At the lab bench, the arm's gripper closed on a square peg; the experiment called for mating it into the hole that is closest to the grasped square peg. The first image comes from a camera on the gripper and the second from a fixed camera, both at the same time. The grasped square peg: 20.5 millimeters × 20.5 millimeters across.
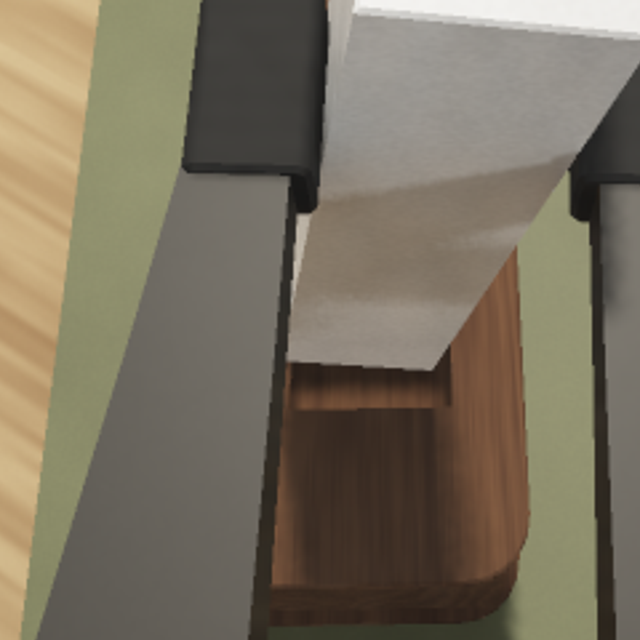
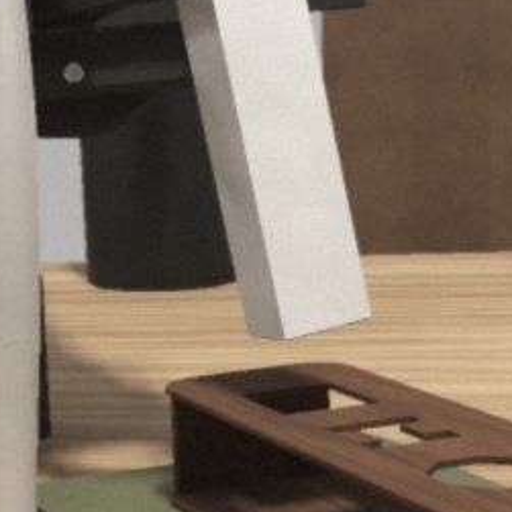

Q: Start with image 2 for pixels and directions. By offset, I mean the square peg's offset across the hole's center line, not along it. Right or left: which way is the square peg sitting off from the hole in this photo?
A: right

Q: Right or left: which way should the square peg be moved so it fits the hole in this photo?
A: left

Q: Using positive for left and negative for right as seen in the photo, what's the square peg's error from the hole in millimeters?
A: -0.7 mm

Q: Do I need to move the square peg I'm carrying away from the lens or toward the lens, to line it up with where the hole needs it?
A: I need to move it toward the lens.

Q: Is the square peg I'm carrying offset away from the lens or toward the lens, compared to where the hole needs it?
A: It's offset away from the lens.

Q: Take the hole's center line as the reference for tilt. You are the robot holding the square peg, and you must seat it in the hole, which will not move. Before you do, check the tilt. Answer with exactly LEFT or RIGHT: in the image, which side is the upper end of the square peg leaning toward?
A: LEFT

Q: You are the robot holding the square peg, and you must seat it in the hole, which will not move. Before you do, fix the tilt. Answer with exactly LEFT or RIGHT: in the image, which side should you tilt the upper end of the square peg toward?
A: RIGHT

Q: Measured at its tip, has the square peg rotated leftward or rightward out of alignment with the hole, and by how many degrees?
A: Rightward, 10°

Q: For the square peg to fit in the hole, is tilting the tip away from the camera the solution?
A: Yes

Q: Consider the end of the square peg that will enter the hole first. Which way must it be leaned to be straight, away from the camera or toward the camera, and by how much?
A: Away from the camera, 3°
